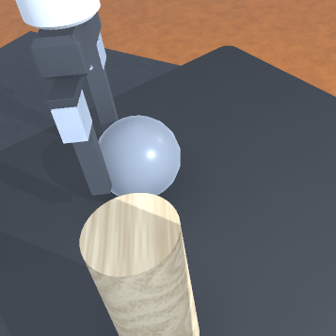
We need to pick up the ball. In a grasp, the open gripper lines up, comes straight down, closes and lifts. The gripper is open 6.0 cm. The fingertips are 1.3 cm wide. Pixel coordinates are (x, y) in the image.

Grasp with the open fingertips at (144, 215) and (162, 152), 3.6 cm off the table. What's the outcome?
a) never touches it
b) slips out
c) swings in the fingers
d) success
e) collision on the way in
e
